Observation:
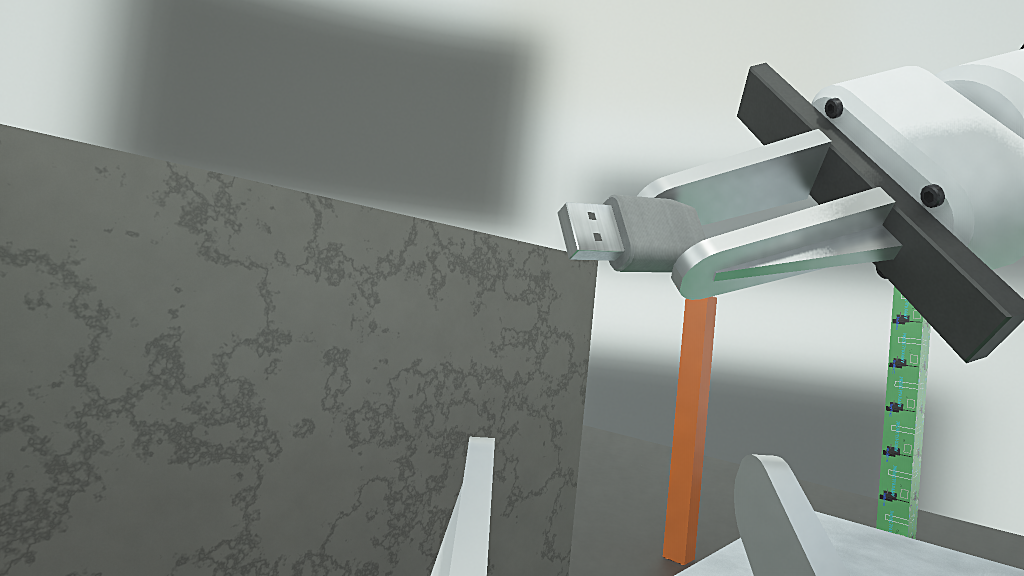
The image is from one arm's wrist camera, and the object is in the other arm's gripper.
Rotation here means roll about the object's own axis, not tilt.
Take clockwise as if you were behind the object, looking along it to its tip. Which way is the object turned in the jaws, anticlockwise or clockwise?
anticlockwise
